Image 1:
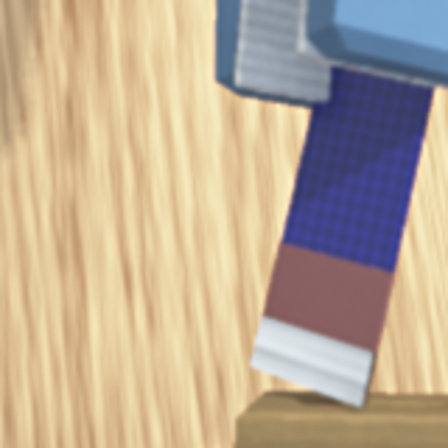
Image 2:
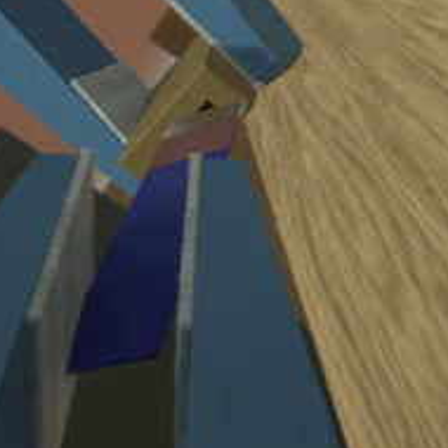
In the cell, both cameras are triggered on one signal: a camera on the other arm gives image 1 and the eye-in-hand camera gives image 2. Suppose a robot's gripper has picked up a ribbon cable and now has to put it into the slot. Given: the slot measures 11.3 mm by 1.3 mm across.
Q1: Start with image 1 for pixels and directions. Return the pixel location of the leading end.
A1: (306, 385)
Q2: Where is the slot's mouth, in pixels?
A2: (370, 402)
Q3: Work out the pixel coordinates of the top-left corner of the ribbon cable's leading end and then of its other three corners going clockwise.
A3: (249, 366), (256, 365), (366, 406), (361, 407)
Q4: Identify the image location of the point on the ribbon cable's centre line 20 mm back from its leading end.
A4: (364, 132)
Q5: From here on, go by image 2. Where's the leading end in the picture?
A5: (208, 112)
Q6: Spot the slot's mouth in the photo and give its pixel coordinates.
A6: (185, 135)
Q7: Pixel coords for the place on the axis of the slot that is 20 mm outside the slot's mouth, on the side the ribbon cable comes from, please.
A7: (159, 224)
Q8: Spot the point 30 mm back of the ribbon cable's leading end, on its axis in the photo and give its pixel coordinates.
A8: (130, 295)
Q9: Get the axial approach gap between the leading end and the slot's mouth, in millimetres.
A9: 1.2 mm
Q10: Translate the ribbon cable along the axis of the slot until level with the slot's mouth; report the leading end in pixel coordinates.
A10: (209, 108)
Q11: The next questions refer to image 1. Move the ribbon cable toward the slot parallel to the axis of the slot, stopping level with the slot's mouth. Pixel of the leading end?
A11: (305, 401)
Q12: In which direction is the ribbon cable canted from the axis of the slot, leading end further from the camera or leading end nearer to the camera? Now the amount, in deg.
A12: further, 2.4°
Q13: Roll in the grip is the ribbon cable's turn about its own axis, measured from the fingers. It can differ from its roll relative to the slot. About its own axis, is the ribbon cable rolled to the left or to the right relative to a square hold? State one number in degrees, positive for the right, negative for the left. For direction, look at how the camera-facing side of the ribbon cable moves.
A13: 27.6
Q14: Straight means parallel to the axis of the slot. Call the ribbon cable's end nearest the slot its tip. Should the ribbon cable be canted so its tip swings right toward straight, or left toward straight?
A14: Right
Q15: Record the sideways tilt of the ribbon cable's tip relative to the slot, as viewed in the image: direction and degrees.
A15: Left, 11.1°
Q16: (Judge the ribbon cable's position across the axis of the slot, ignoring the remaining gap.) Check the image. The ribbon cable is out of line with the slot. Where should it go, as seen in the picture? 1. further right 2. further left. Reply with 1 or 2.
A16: 1
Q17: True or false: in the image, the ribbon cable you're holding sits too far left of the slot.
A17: True
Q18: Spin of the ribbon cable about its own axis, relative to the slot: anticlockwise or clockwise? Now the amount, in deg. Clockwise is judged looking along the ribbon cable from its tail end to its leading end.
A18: clockwise, 26.1°
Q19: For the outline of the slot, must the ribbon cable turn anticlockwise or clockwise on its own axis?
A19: anticlockwise
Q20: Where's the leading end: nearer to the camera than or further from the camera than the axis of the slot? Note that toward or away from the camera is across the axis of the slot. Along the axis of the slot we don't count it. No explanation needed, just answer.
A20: further
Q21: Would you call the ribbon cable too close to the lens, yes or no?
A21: No
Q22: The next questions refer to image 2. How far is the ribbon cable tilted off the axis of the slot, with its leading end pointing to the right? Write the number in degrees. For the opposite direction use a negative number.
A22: 5.6
